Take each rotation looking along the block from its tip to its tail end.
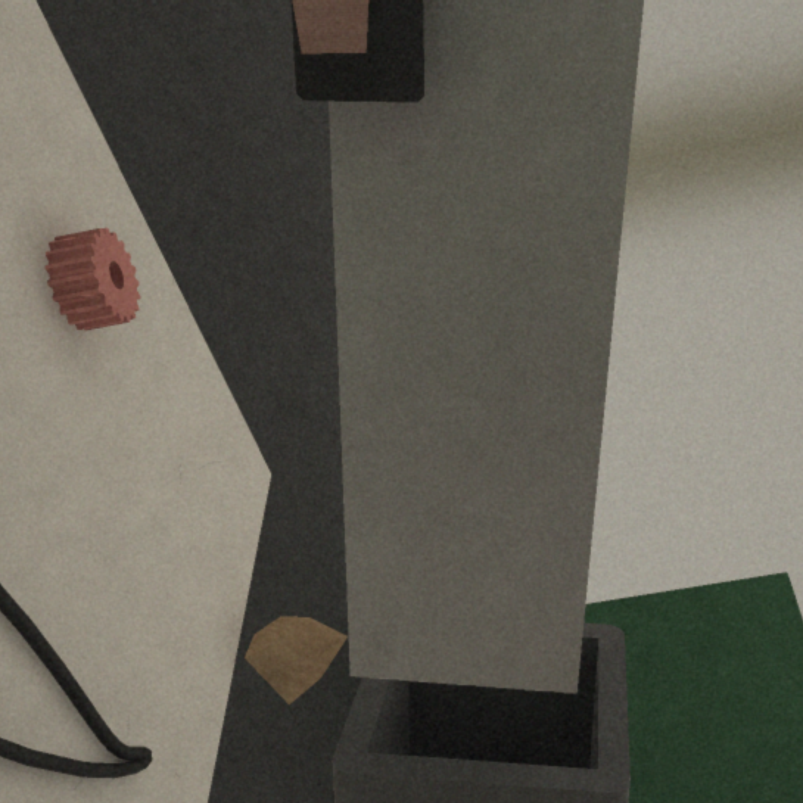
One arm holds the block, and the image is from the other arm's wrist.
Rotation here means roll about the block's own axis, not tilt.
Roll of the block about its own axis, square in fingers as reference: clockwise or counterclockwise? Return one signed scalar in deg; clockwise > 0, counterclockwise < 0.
21
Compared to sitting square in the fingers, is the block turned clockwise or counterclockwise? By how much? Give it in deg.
clockwise, 21°
